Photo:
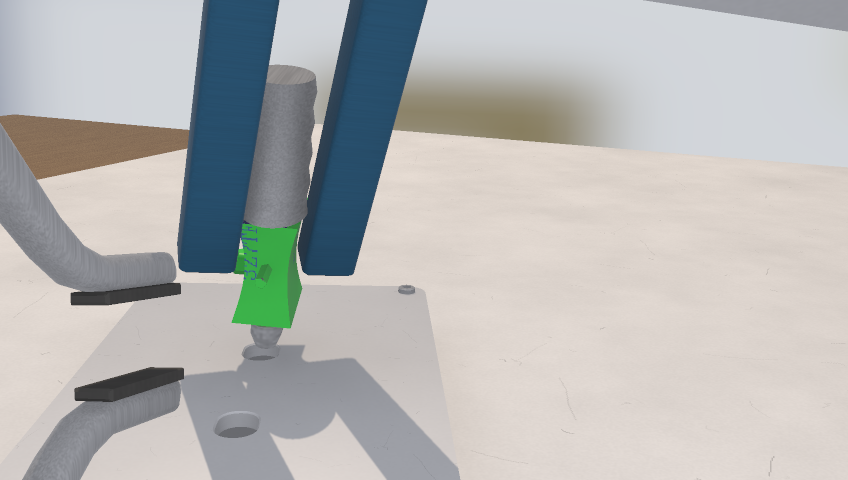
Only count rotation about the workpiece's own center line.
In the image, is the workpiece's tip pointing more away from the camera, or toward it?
away
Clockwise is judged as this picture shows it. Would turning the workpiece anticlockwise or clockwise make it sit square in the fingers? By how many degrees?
17.3 degrees anticlockwise
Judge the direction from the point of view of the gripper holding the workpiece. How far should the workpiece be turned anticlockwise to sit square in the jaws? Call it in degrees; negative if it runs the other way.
17.3
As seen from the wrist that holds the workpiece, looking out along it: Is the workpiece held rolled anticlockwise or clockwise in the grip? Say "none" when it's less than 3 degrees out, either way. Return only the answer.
clockwise
